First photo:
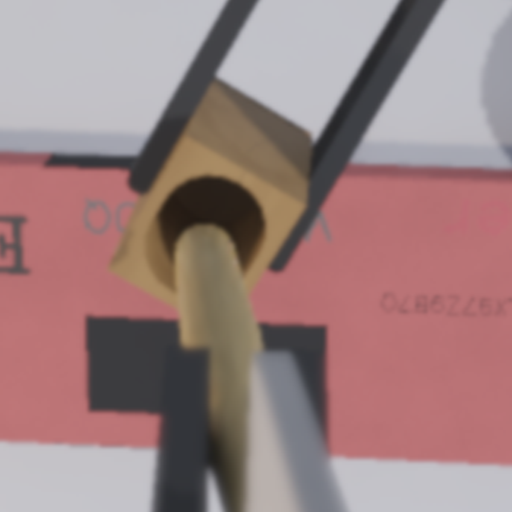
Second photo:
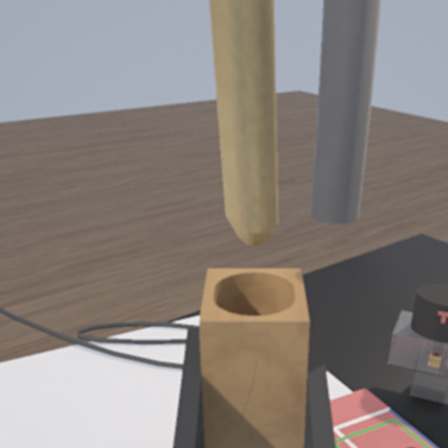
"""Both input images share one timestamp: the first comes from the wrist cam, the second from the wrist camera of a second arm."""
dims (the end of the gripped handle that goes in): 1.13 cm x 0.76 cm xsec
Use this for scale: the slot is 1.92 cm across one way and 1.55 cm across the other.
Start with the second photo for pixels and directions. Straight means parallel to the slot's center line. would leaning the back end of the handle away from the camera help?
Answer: yes
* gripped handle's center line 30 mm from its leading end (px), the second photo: (244, 66)
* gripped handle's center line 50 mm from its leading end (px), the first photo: (222, 356)
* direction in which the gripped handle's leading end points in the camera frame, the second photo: [0.04, 0.77, 0.63]
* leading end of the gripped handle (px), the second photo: (252, 236)
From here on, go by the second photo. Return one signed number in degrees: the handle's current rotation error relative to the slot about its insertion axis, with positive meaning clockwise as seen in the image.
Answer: -29
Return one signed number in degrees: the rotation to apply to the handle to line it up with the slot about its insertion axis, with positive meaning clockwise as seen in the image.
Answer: 29
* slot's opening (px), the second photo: (254, 292)
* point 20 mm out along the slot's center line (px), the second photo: (254, 190)
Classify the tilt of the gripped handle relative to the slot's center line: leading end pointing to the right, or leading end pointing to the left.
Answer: right
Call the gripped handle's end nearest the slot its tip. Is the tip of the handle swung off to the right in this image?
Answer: Yes.
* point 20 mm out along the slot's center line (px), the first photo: (191, 288)
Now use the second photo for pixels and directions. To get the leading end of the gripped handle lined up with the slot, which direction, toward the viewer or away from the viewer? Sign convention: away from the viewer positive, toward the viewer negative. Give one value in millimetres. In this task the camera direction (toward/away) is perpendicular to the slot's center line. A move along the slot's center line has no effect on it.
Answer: 1.2
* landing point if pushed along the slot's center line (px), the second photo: (252, 295)
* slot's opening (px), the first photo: (205, 238)
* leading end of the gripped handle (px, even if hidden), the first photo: (203, 260)
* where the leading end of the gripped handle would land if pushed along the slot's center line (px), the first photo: (211, 232)
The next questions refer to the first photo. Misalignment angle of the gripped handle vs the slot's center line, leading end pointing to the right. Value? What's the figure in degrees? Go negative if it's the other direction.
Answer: -5
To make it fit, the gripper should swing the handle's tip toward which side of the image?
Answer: Right
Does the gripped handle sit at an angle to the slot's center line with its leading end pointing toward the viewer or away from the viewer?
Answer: away
